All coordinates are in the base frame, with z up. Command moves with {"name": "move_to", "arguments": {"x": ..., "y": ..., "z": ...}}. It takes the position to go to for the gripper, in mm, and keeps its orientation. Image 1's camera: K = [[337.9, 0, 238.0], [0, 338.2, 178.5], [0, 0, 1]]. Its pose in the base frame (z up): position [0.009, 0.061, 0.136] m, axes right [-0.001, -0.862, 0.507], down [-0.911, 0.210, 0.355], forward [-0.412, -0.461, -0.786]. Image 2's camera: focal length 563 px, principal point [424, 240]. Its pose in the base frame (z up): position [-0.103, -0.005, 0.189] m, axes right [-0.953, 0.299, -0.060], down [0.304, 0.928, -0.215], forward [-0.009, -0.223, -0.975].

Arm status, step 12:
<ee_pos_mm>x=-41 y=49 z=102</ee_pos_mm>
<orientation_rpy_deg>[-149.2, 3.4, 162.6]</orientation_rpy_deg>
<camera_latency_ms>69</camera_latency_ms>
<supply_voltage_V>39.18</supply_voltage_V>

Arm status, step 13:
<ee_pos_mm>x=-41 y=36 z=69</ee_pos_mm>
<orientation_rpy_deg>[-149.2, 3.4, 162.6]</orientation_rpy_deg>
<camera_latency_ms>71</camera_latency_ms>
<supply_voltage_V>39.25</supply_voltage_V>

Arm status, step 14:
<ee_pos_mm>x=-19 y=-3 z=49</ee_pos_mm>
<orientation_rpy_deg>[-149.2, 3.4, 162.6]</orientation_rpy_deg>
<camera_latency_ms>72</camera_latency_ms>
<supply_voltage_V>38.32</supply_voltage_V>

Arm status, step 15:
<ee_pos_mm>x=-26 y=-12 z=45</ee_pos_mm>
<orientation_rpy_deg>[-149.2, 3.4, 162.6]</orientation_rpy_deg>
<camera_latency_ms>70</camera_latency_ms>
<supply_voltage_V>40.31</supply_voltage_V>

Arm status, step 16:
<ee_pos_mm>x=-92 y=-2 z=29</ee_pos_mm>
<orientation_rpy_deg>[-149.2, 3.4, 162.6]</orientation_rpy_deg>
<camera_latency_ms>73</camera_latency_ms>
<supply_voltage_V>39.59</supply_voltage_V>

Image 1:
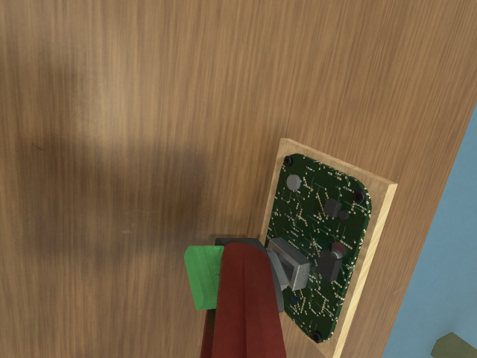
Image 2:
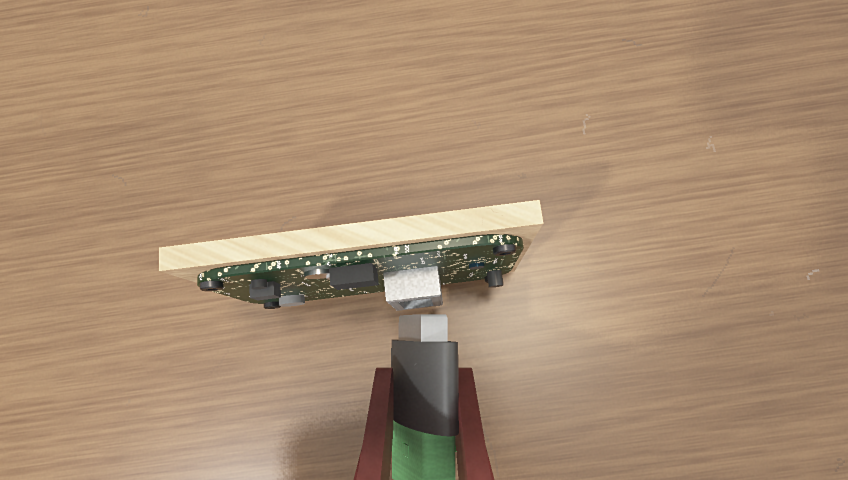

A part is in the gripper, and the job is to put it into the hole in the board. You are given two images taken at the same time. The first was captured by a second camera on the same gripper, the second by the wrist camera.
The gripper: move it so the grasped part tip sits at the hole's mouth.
{"name": "move_to", "arguments": {"x": -91, "y": -6, "z": 25}}

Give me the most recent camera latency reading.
73 ms

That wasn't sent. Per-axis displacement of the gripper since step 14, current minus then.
x=-73 y=1 z=-20
